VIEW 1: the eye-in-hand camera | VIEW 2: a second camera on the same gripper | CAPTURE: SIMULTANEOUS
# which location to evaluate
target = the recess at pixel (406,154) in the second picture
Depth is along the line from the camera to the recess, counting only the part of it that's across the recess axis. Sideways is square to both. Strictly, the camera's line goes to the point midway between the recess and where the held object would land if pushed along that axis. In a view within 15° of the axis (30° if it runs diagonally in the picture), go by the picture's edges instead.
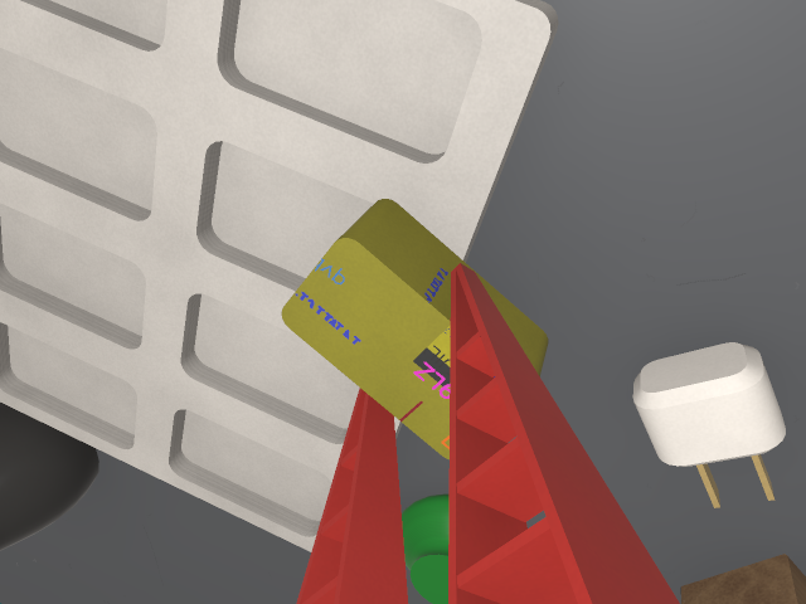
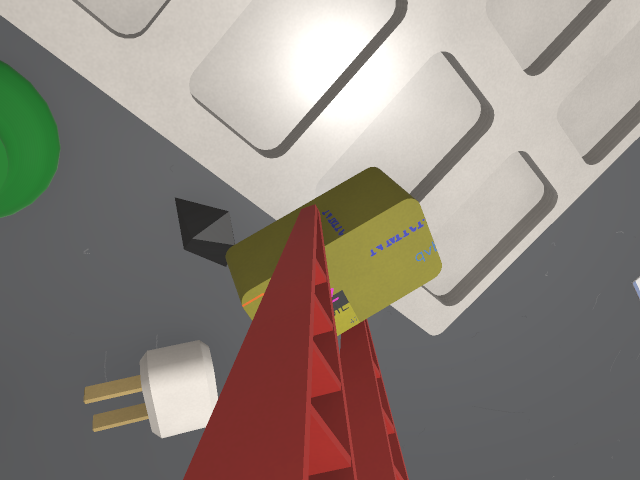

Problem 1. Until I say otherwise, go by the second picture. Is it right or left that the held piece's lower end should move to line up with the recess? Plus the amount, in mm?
38.3 mm right

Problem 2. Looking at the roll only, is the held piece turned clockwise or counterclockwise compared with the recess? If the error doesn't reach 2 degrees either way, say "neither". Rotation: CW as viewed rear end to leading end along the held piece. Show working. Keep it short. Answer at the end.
Across its leading end, its midline runs from [244, 287] to [393, 200]
Matched to the recess, that would run from [263, 304] to [379, 178]
So it's rolled about 20° clockwise
Answer: clockwise
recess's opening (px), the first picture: [300, 236]
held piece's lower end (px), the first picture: [433, 305]
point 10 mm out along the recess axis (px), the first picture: [281, 251]
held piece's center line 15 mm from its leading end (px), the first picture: [415, 335]
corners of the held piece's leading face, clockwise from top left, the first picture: [384, 191], [555, 341], [477, 405], [319, 271]
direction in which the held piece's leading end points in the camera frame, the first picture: [0.30, -0.47, 0.83]
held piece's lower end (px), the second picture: [319, 243]
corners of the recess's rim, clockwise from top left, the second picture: [443, 42], [500, 117], [375, 249], [307, 193]
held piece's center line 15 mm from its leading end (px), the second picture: [336, 267]
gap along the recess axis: 1.5 mm
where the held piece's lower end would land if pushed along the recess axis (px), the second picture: [318, 241]
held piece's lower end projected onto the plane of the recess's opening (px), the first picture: [435, 302]
